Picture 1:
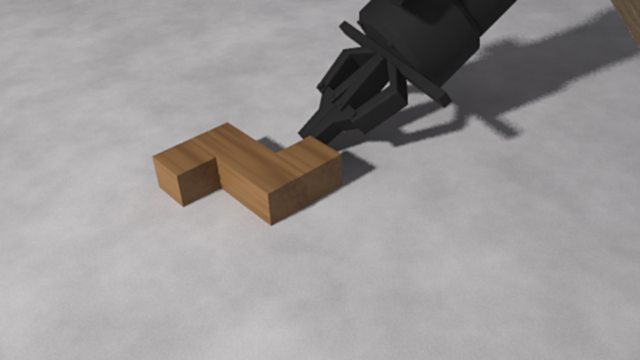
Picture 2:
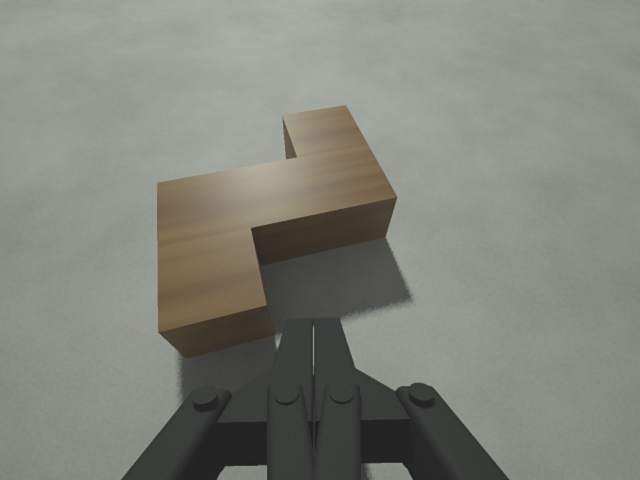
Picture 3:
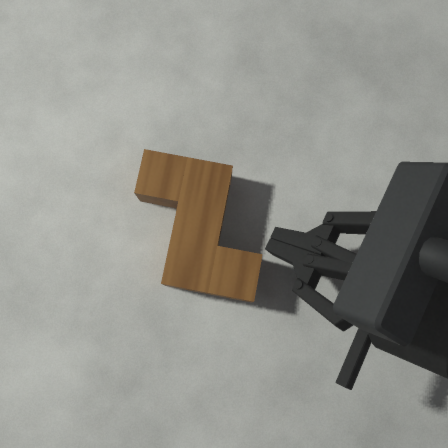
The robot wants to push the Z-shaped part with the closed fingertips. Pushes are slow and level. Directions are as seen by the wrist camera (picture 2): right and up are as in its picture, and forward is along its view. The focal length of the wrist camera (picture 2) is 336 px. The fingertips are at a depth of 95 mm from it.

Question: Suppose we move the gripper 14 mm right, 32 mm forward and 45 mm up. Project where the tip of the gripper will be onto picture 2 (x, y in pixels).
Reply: (351, 190)

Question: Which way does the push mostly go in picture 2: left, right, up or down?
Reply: up

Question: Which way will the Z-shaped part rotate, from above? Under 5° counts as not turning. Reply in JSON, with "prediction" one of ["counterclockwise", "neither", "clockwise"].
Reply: {"prediction": "counterclockwise"}

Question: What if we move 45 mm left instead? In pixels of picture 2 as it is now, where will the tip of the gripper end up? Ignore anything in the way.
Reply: (153, 334)

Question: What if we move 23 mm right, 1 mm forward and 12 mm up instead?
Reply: (395, 289)
